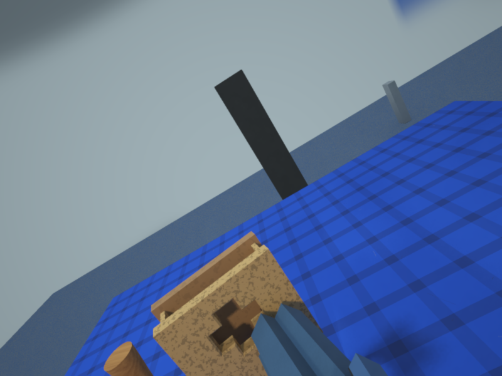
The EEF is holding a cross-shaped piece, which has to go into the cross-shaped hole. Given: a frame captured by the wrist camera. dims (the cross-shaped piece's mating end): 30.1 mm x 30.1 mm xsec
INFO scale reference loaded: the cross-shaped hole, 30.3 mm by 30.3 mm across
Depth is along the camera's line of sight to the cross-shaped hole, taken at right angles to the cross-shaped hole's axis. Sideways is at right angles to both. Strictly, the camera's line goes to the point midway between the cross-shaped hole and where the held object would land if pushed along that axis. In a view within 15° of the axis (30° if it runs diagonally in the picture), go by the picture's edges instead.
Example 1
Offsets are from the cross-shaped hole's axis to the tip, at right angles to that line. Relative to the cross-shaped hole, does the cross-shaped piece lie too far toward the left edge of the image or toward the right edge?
It lies too far toward the right edge.
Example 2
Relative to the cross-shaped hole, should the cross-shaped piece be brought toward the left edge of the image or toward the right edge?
It should be brought toward the left edge.
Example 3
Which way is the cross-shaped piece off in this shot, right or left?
It's off to the right.
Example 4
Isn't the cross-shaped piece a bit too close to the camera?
No
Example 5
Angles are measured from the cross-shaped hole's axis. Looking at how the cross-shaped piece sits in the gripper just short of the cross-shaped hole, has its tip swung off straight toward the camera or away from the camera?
Its tip has swung 7° away from the camera.
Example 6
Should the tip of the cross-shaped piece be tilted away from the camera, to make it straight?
No
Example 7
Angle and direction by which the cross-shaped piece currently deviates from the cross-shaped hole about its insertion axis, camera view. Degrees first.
31° counterclockwise
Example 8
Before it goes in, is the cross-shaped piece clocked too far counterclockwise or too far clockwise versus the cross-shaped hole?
counterclockwise
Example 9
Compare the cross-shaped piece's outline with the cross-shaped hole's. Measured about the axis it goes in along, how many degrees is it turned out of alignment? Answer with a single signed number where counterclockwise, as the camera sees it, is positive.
+31 degrees
